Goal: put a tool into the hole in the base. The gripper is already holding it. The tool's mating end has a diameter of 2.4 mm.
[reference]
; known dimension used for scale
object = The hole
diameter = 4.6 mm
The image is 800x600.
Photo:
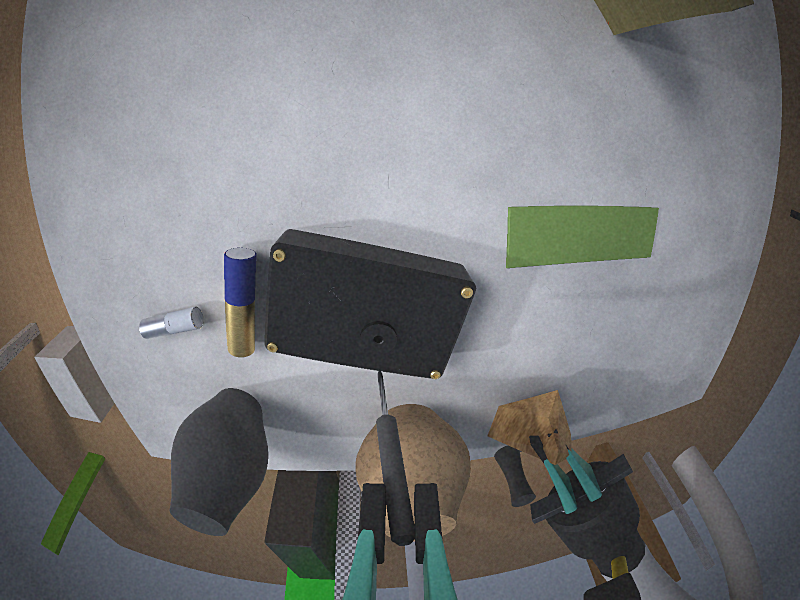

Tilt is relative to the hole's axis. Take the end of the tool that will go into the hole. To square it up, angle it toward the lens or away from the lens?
Away from the lens
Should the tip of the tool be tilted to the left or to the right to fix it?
The tip should be tilted to the right.
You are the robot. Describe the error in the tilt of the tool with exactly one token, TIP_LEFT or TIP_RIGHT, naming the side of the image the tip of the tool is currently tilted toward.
TIP_LEFT
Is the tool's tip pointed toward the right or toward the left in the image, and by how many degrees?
Toward the left, 4.0°
